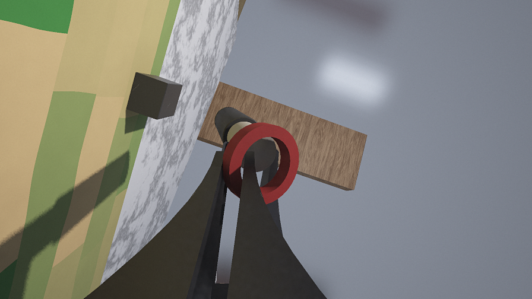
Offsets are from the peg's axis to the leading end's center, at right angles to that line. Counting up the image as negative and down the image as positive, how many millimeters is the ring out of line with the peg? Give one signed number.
+3.2 mm

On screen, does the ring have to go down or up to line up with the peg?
Up

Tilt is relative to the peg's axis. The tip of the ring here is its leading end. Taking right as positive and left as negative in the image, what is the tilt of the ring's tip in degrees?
-20°

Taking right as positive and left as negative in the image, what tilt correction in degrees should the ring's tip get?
20°
